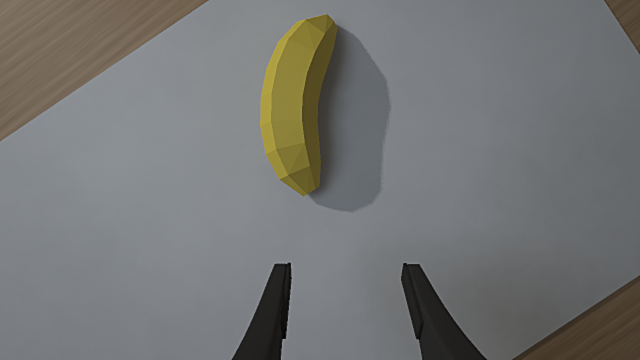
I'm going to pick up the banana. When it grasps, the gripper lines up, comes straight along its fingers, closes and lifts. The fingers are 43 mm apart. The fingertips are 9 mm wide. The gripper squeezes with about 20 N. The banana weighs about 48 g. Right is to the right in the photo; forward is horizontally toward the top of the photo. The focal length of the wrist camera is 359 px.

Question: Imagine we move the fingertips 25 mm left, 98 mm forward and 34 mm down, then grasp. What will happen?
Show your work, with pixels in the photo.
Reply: Open fingertips: [245, 49] and [334, 49]
Their height above the table: 39 mm
Way in: clear.
Between the pads: nothing. They close 11 mm short of it.
Answer: The fingers miss it, and close on air.

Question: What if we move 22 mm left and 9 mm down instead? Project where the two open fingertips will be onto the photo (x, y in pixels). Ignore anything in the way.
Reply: [240, 264] and [344, 265]

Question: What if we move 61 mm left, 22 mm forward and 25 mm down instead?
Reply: [162, 208] and [255, 208]

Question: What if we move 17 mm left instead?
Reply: [249, 271] and [359, 271]

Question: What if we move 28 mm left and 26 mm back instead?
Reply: [219, 336] and [329, 337]

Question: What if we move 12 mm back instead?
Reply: [291, 299] and [401, 300]

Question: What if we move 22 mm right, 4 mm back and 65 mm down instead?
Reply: [339, 248] and [414, 248]

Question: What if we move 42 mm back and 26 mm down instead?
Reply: [296, 345] and [389, 346]
